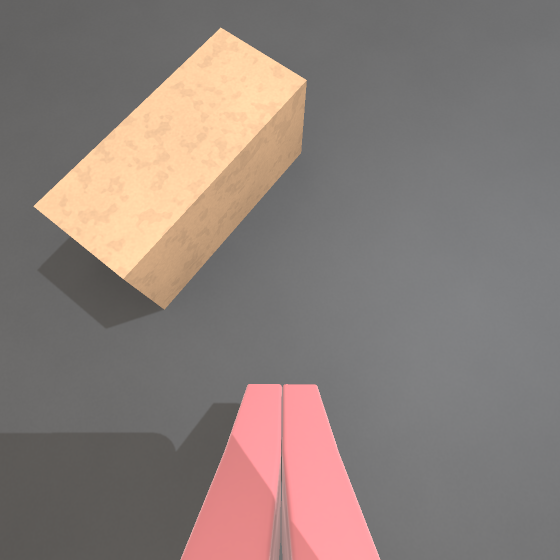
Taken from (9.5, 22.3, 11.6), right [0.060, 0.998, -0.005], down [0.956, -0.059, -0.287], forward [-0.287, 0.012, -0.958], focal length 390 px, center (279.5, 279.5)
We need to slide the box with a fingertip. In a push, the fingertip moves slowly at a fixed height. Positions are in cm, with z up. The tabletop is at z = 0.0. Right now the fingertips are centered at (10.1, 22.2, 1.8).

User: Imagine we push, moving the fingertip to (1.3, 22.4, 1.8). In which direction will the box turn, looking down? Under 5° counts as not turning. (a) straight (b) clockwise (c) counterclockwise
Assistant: c
